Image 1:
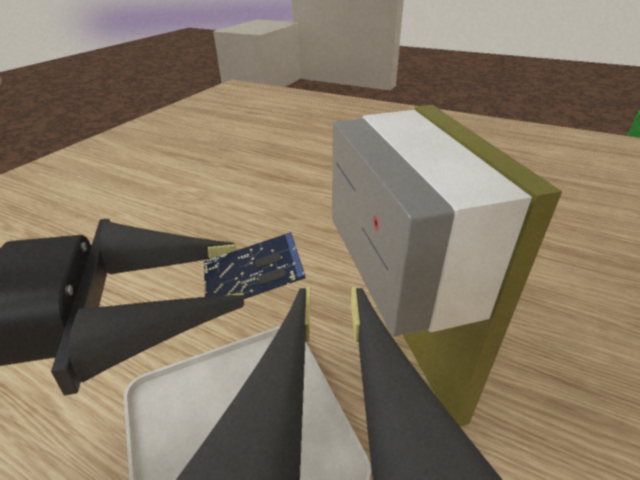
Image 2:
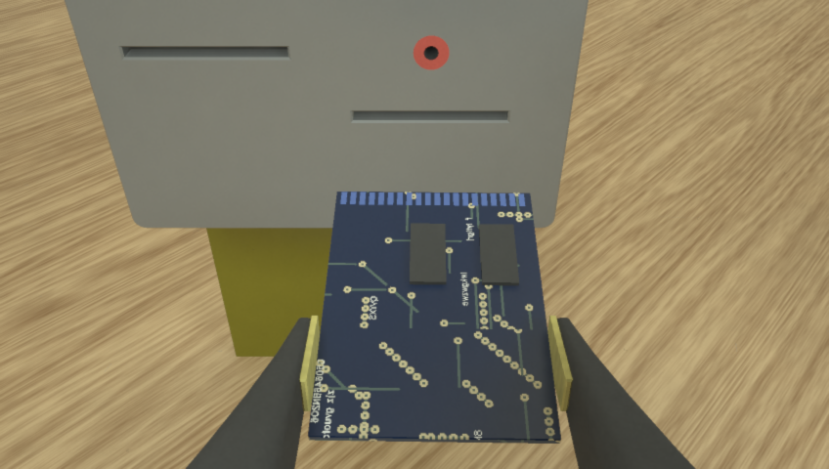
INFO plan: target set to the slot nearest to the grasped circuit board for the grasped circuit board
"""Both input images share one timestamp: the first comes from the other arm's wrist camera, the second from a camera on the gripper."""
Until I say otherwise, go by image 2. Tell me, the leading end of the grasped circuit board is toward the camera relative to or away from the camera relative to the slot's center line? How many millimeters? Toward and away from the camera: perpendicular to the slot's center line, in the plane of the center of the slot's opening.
6.2 mm toward
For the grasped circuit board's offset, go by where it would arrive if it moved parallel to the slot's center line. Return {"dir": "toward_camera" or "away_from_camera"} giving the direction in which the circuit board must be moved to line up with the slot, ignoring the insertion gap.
{"dir": "away_from_camera"}
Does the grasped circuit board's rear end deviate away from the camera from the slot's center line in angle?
yes
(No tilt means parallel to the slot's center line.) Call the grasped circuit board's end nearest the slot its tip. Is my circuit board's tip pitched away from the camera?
No.
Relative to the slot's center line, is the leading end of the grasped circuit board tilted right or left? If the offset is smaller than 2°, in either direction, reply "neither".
neither
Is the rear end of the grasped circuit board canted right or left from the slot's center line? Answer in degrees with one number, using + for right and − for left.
-1
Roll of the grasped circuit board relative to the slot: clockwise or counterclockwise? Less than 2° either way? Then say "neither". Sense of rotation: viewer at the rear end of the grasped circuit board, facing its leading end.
neither
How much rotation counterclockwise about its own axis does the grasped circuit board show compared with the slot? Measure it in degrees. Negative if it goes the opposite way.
0
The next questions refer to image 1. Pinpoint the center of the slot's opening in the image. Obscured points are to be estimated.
(373, 248)
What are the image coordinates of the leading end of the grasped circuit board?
(298, 253)
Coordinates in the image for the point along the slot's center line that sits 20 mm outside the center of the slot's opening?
(342, 254)
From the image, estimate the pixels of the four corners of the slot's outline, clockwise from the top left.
(362, 226), (387, 269), (387, 272), (361, 230)
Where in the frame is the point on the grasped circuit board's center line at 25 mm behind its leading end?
(256, 267)
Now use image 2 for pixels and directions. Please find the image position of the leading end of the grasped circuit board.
(433, 194)
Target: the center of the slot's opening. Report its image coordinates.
(430, 116)
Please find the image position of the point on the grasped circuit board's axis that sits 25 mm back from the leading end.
(433, 288)
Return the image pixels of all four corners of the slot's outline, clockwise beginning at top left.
(352, 112), (508, 112), (507, 121), (352, 121)
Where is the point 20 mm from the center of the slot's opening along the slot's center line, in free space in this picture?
(431, 154)
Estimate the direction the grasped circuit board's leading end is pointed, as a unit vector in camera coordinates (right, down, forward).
[0.02, -0.77, 0.64]
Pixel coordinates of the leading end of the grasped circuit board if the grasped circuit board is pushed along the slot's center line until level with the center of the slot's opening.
(429, 96)
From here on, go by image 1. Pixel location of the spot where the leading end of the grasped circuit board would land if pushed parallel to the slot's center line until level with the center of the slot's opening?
(374, 239)
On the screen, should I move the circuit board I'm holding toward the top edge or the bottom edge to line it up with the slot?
bottom
